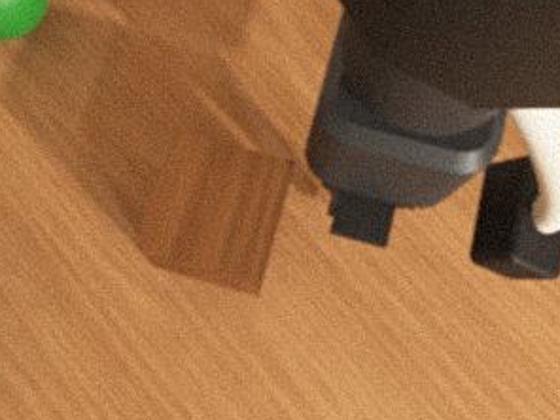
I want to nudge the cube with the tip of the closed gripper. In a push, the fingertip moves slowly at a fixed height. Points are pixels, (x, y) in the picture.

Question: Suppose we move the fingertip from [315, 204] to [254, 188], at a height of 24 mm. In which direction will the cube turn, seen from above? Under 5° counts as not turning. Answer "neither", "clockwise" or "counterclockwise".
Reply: counterclockwise
